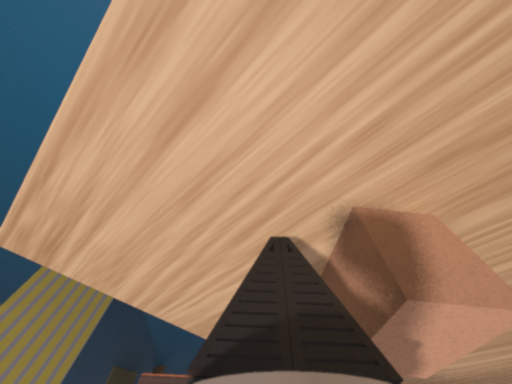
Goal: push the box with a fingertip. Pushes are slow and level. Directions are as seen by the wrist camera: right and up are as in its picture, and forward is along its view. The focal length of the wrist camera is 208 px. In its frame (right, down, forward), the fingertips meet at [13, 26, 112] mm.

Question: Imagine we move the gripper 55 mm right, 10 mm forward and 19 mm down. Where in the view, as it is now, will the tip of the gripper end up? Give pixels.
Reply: [370, 268]

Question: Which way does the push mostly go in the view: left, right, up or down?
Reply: right

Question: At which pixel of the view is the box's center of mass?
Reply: [388, 290]

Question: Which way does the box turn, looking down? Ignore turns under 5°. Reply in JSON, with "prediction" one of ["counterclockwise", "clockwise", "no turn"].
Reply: {"prediction": "no turn"}

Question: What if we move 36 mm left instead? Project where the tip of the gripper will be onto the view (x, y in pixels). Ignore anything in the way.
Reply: [212, 240]

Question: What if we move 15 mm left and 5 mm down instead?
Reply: [252, 250]

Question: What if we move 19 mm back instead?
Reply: [283, 250]
